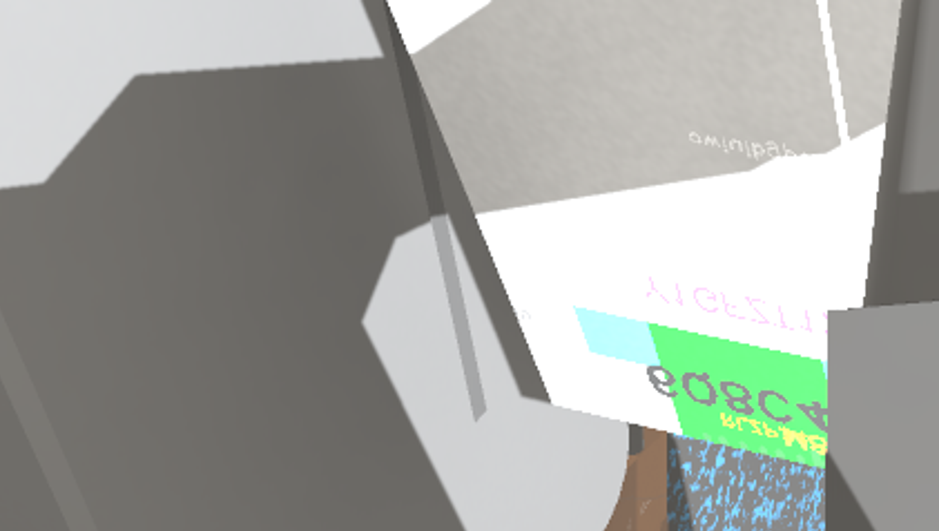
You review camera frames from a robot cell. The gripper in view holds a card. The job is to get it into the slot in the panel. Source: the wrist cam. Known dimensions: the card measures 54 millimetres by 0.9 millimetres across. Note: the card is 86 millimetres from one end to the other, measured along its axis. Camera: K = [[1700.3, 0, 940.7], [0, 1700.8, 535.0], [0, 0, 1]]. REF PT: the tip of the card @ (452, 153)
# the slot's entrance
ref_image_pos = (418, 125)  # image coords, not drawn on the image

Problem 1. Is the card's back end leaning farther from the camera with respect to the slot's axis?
no
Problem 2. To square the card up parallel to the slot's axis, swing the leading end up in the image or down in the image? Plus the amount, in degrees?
up, 1.5 degrees
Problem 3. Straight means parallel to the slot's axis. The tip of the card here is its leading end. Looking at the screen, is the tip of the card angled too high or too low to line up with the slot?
Too low
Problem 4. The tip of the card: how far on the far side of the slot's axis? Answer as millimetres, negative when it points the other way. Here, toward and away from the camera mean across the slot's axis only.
-1.8
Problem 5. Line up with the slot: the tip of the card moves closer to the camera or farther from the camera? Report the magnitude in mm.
farther, 1.8 mm
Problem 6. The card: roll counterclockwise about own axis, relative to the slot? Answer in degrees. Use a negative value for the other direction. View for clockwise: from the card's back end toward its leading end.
11.6
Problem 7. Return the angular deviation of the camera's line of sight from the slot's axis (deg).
57.1 degrees
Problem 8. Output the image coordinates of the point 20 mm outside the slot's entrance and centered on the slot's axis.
(665, 180)
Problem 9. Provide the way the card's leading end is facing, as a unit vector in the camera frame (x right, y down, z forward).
[-0.94, -0.23, 0.26]
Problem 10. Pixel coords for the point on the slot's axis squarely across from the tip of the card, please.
(469, 136)
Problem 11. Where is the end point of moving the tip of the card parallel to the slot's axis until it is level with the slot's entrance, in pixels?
(401, 141)
